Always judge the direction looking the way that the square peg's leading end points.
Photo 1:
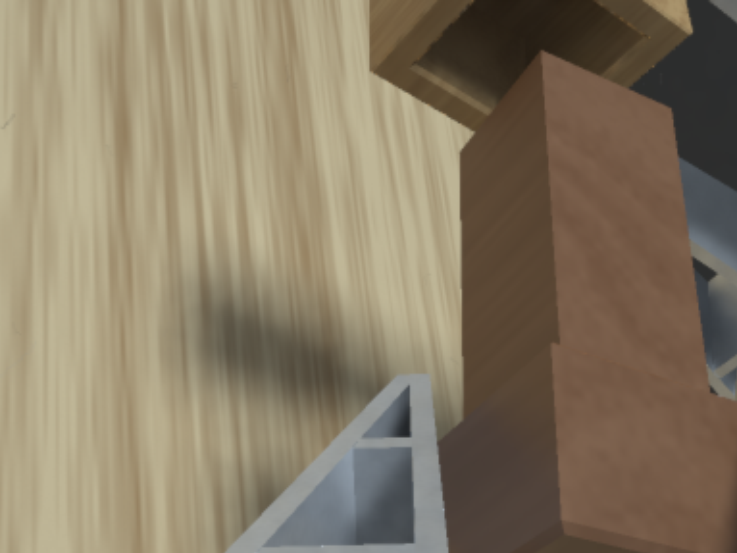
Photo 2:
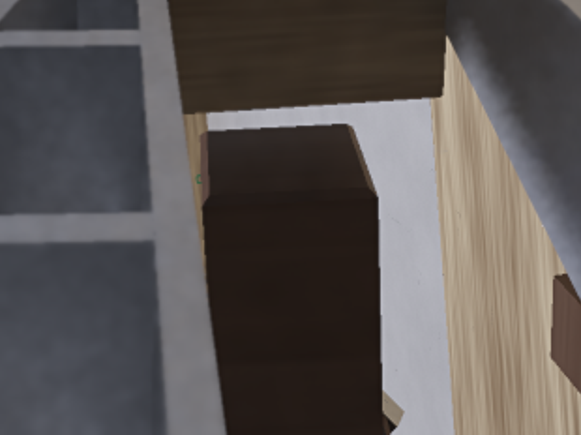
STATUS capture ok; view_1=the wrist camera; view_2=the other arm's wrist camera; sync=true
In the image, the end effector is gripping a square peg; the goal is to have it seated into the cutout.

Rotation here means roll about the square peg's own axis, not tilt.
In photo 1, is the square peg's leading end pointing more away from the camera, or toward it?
Away
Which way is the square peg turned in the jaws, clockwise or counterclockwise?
Clockwise
